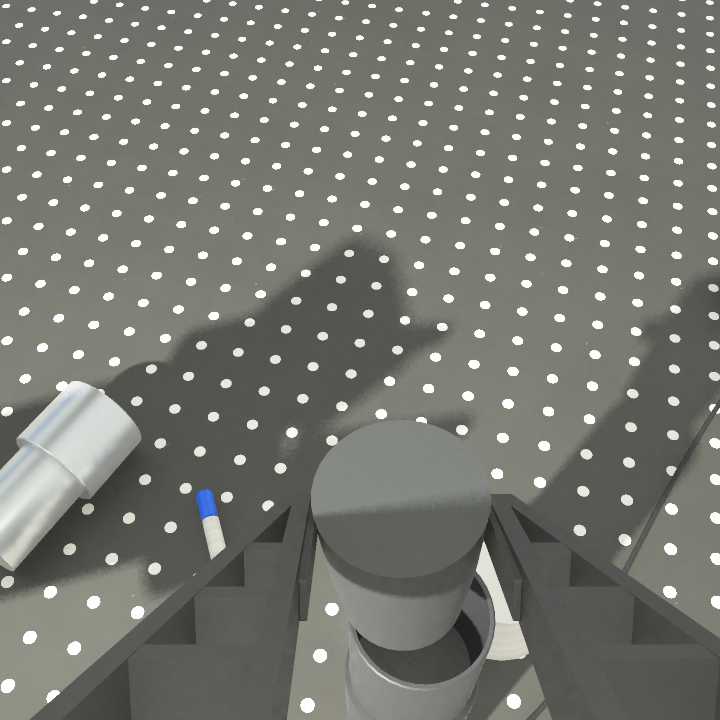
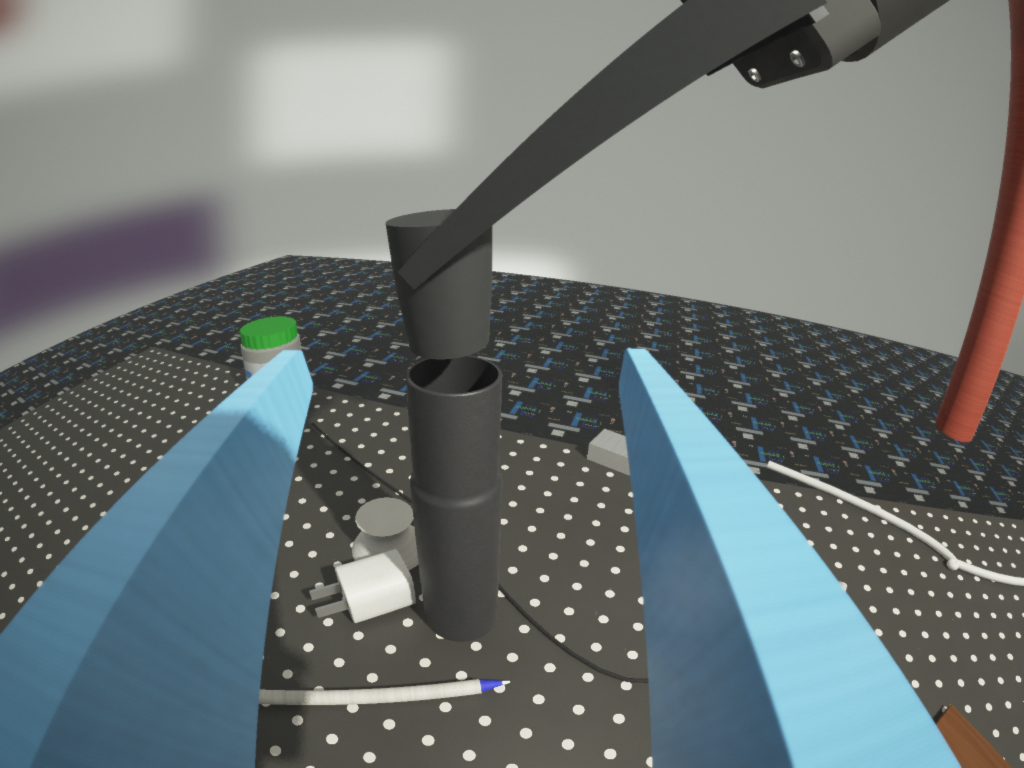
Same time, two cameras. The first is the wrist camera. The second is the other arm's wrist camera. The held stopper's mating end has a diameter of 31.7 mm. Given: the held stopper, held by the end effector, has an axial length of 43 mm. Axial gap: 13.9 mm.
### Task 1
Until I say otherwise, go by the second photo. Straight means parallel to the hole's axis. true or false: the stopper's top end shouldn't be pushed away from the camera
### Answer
false

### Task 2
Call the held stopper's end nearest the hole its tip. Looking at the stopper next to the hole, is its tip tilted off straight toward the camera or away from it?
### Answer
Its tip is tilted off away from the camera.

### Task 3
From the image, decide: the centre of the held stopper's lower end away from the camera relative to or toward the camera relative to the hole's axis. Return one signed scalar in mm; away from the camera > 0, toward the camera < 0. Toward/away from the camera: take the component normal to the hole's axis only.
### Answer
-5
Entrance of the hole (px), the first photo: [421, 613]
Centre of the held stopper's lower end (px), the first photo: [402, 590]
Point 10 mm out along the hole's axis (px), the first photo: [424, 599]
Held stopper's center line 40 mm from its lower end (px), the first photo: [400, 501]
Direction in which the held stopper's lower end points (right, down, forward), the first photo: [0.05, 0.63, 0.77]
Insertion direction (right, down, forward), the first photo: [0.00, 0.58, 0.82]
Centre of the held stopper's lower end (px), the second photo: [448, 342]
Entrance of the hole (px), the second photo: [453, 372]
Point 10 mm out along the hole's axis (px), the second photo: [453, 347]
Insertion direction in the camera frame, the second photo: [-0.04, 0.90, 0.44]
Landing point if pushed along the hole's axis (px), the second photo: [449, 378]
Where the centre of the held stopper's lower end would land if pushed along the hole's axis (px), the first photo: [399, 611]

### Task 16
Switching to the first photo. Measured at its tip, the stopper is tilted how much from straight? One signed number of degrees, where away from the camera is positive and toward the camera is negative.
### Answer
-3.3°
